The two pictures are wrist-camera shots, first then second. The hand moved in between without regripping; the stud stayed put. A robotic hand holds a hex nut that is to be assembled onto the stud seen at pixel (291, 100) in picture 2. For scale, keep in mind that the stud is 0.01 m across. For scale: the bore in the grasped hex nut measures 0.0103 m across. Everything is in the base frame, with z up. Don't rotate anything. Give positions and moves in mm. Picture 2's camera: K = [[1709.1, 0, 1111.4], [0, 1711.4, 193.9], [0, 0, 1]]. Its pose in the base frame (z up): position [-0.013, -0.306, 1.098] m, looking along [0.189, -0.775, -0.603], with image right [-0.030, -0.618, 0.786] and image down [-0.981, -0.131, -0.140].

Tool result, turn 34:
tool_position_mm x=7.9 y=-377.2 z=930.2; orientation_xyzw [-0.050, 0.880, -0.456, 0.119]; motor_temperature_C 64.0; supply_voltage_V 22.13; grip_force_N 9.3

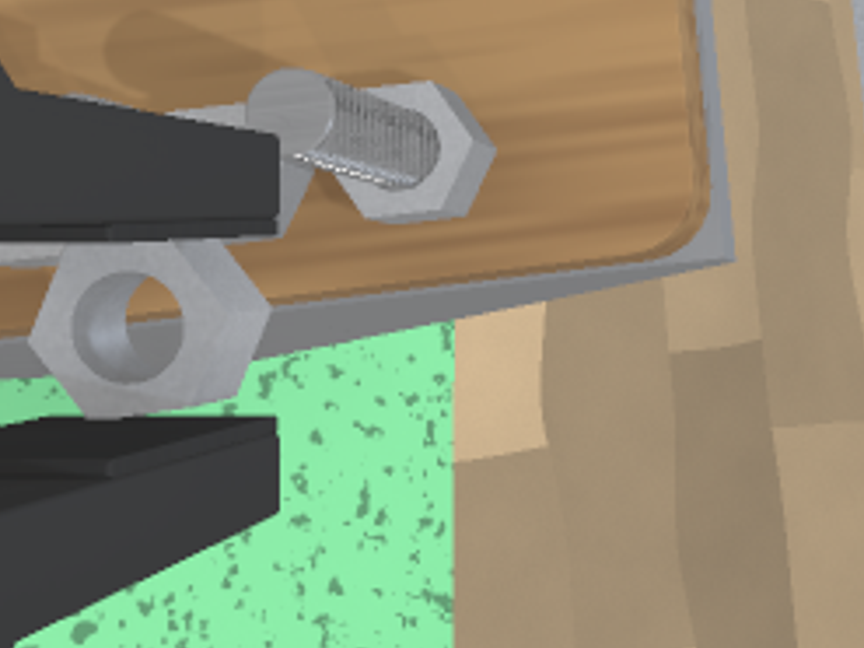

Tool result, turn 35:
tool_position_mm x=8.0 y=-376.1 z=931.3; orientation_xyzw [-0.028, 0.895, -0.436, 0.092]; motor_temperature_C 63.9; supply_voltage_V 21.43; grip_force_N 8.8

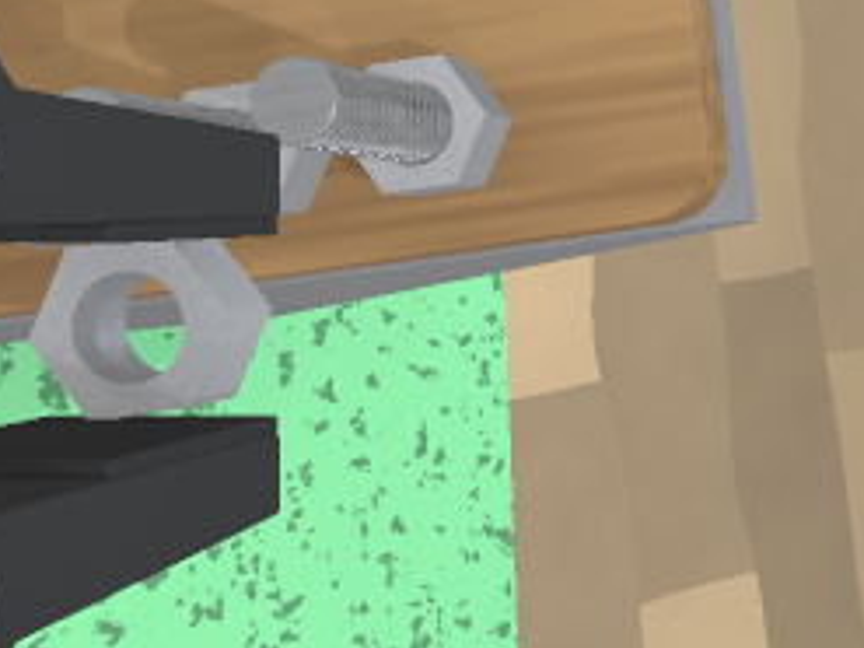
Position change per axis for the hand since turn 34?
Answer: x=0.1 y=1.1 z=1.1
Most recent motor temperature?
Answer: 63.9 C
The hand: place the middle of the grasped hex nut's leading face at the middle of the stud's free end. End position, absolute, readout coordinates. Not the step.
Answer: x=32.9 y=-388.3 z=925.9
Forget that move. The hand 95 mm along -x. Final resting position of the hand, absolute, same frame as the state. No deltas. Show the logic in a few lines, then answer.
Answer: Now at x=8.0 y=-376.1 z=931.3
Move by x=-95.0 y=0.0 z=0.0
x: 8.0 - 95.0 = -87.0
y: -376.1 + 0.0 = -376.1
z: 931.3 + 0.0 = 931.3
So: x=-87.0 y=-376.1 z=931.3
